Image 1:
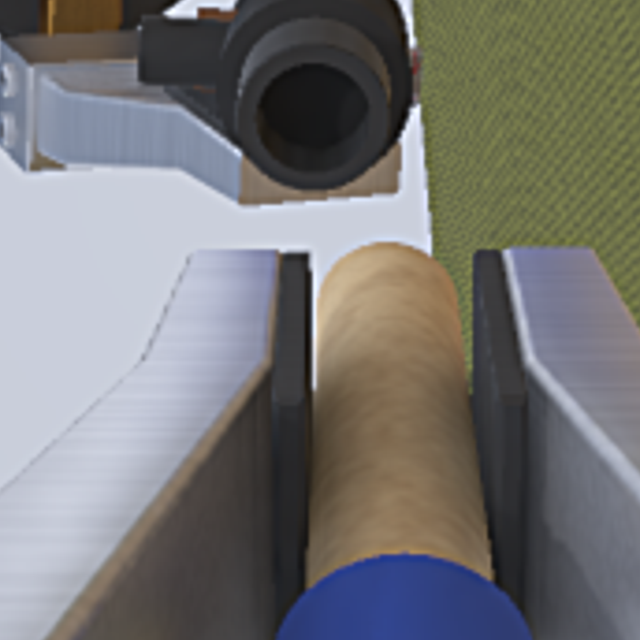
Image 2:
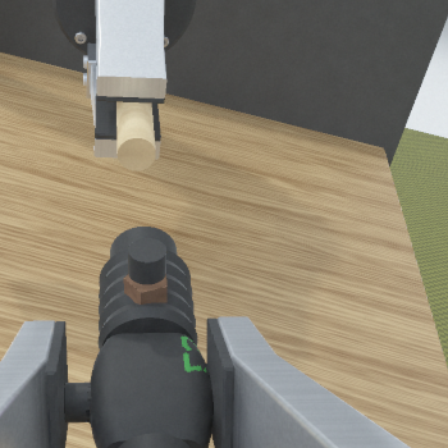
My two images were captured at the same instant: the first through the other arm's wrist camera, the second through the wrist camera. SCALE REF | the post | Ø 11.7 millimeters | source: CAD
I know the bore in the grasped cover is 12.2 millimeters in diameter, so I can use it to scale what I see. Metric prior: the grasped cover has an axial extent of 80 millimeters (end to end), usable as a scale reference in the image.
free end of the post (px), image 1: (387, 308)
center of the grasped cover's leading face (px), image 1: (313, 118)
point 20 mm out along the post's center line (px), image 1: (383, 229)
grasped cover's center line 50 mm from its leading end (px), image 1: (319, 5)
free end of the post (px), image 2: (136, 154)
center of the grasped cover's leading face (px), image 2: (143, 251)
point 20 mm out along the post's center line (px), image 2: (138, 193)
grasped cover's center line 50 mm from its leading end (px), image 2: (151, 411)
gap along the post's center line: 5.45 cm
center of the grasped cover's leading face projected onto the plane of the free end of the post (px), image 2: (136, 134)
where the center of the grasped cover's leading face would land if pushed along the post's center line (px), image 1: (304, 304)

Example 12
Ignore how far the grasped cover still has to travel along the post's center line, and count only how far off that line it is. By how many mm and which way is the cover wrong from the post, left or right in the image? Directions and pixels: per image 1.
6.9 mm left

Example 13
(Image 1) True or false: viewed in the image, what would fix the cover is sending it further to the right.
True

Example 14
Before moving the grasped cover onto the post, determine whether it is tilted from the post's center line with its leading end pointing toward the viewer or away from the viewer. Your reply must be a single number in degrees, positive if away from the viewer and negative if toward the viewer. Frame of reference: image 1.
0.2
